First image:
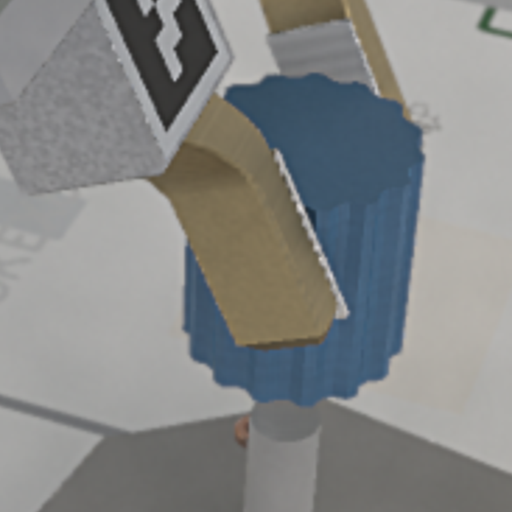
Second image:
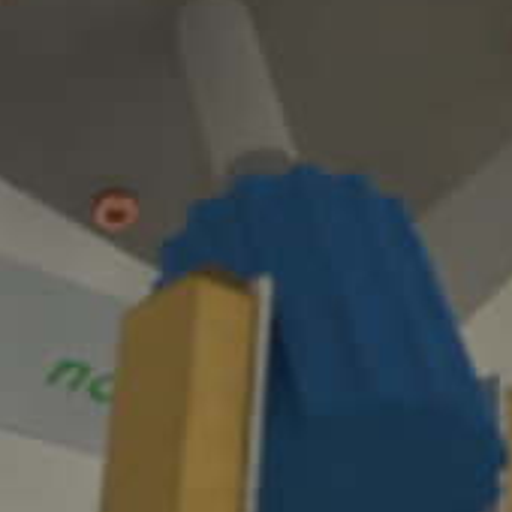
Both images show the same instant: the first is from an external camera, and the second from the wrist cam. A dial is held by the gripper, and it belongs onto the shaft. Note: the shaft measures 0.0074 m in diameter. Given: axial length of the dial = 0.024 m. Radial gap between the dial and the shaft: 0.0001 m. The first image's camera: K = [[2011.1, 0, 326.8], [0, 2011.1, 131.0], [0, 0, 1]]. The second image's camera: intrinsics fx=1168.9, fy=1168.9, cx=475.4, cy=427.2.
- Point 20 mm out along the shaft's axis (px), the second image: (311, 344)
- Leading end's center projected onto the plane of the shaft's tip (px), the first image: (286, 417)
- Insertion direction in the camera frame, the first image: [-0.07, 0.81, 0.58]
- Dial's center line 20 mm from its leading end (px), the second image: (347, 462)
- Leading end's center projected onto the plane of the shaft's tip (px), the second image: (261, 181)
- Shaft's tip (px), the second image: (261, 182)
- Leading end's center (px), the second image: (290, 273)
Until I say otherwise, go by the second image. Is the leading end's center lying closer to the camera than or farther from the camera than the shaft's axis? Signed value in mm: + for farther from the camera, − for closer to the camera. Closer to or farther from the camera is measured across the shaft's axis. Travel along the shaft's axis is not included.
0
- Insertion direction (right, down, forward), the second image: [-0.30, -0.75, 0.58]
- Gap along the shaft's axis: 12 mm
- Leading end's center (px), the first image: (293, 330)
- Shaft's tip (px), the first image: (285, 417)
